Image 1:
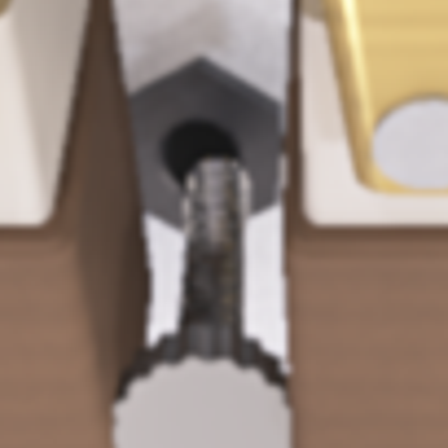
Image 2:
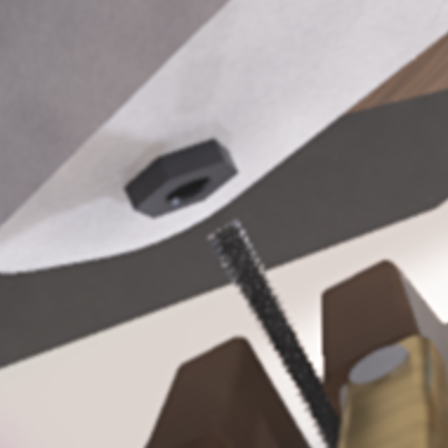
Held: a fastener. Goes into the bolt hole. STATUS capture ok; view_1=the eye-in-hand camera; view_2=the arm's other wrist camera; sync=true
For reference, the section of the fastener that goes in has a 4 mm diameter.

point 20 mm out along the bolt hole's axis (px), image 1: [172, 276]
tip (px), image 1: [218, 183]
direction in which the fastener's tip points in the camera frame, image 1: [-0.05, -0.51, 0.86]
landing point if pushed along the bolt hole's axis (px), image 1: [224, 153]
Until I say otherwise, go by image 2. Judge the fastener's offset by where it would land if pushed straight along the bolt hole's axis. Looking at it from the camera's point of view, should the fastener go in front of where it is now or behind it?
behind
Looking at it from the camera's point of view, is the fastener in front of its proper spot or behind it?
front
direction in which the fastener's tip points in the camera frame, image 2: [-0.49, -0.85, 0.18]
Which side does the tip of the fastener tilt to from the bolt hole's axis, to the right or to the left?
left
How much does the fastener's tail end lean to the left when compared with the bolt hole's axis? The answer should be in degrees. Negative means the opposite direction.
-3
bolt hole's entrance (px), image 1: [199, 158]
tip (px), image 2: [223, 229]
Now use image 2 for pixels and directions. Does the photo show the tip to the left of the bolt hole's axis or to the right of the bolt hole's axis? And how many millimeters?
2 mm right
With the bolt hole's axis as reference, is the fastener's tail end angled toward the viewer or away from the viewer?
away
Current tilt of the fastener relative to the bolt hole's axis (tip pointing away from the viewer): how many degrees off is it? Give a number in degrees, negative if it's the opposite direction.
-4
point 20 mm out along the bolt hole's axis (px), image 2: [266, 354]
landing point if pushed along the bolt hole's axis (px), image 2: [200, 183]
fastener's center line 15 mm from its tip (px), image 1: [212, 294]
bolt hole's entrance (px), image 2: [188, 191]
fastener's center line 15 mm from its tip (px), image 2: [290, 351]
